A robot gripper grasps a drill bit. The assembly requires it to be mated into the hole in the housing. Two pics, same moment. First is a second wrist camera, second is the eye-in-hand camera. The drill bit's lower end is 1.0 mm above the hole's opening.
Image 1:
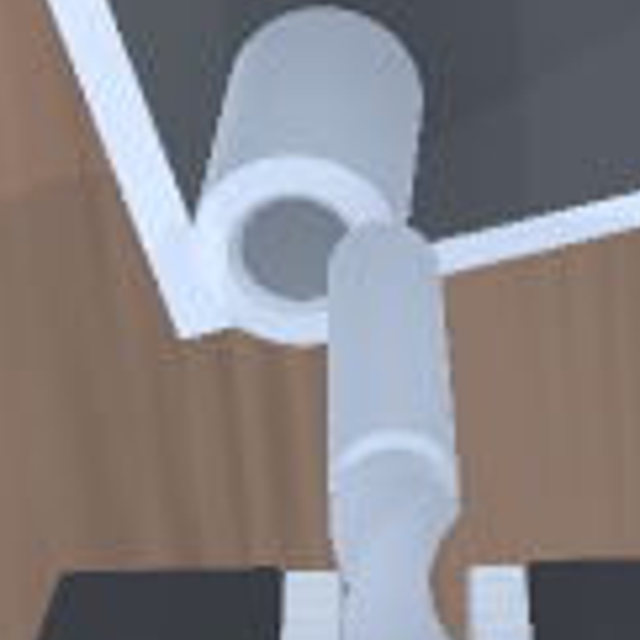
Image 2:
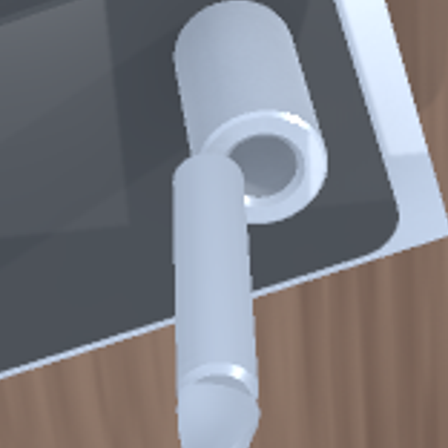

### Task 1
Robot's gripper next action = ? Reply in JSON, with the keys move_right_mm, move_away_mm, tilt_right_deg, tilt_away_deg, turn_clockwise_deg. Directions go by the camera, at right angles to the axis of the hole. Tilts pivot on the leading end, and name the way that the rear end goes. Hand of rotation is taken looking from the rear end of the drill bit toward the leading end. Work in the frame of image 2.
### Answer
{"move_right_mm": 5.1, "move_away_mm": 1.2, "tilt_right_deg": 5, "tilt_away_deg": -3, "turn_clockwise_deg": 0}
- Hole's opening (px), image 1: [296, 255]
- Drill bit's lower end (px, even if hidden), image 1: [383, 269]
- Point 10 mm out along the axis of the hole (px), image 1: [281, 334]
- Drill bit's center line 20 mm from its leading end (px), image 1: [390, 413]
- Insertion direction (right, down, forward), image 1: [-0.03, -0.50, 0.87]
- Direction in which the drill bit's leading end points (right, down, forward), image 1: [-0.11, -0.43, 0.90]
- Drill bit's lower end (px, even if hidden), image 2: [208, 177]
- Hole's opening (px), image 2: [262, 170]
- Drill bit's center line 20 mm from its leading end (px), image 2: [214, 318]
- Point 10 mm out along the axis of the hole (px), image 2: [276, 230]
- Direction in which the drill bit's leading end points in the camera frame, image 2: [-0.03, -0.64, 0.77]
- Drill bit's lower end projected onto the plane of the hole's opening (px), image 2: [207, 171]
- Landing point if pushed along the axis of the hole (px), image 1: [384, 261]
